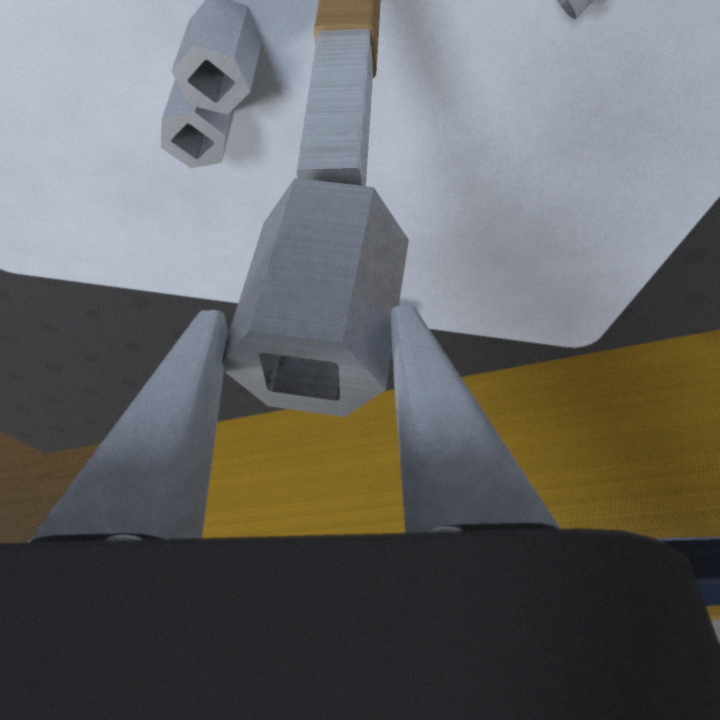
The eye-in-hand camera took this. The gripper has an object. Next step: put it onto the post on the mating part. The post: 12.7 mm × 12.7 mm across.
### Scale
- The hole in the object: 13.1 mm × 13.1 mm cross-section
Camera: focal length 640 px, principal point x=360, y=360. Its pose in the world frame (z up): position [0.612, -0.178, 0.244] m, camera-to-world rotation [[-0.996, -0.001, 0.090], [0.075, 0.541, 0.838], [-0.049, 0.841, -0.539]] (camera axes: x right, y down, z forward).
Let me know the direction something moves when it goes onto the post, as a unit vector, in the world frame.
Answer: [0.00, 0.00, -1.00]
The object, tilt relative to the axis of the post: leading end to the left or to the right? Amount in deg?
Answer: Right, 6°
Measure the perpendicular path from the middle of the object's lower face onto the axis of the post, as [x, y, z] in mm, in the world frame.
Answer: [1.6, -0.5, 0.0]
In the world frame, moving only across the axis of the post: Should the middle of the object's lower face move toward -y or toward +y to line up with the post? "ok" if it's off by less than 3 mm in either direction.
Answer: ok
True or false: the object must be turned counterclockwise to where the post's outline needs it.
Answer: True
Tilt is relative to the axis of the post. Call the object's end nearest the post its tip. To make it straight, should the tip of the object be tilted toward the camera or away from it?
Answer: The tip should be tilted 2° away from the camera.
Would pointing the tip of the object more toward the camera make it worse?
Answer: Yes
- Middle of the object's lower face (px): x=336, y=229
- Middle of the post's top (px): x=331, y=193
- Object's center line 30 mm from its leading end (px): x=305, y=358
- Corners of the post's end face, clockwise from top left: x=295, y=169, x=360, y=167, x=364, y=215, x=305, y=216
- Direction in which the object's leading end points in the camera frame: [0.15, -0.84, 0.52]
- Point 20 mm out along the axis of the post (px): x=323, y=268
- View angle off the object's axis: 48°
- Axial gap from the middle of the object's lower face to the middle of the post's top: 1.0 cm
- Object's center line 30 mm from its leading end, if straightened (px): x=323, y=358
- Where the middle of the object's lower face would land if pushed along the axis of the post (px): x=339, y=194
